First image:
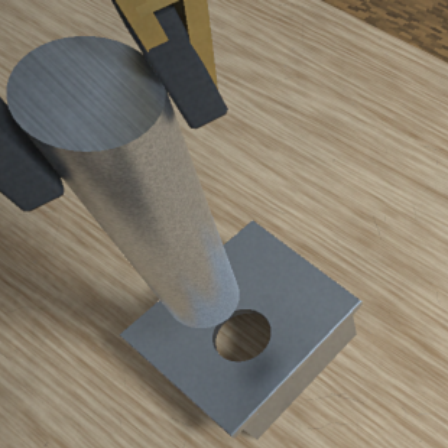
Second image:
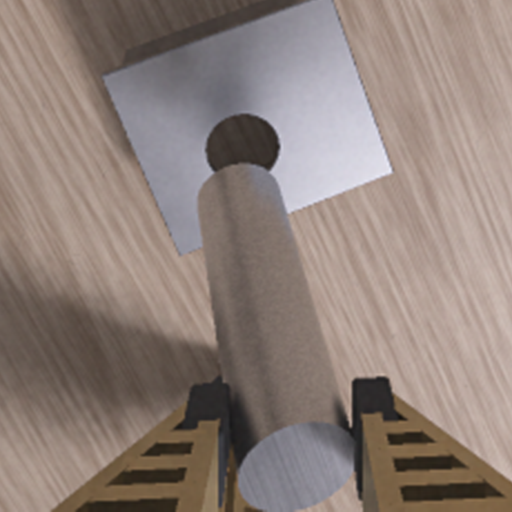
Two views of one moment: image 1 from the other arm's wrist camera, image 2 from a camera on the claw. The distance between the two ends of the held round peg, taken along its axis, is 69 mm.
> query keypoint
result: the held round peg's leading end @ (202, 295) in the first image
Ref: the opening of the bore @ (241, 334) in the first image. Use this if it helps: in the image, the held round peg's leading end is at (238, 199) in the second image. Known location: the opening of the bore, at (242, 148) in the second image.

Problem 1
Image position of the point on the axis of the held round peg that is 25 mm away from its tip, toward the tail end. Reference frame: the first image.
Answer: (178, 251)
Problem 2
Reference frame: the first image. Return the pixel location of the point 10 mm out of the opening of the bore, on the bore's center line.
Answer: (231, 321)
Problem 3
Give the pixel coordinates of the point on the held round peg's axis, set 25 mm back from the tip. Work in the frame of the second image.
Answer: (255, 274)
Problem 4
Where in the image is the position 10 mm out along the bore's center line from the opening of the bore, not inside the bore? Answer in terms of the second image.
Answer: (244, 164)
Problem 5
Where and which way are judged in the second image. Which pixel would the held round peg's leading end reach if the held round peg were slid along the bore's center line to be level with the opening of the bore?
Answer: (235, 149)
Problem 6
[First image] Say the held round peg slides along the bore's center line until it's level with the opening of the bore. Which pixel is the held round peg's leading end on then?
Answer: (236, 337)
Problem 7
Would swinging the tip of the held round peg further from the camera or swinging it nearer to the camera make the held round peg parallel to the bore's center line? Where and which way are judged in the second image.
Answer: Further
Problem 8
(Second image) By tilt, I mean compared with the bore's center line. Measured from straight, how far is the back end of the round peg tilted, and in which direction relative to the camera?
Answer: 11°, away from the camera
